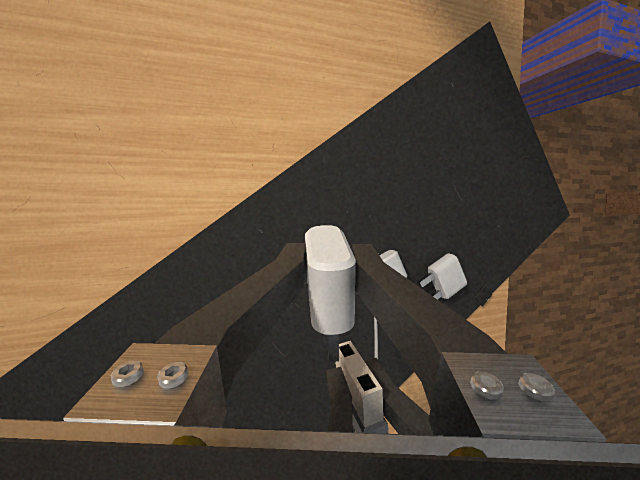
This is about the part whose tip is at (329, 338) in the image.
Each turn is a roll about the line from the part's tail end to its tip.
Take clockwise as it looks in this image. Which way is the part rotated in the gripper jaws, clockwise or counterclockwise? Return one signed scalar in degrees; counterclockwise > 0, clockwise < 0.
7
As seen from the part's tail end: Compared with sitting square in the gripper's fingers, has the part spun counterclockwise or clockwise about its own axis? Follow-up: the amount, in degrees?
7° counterclockwise
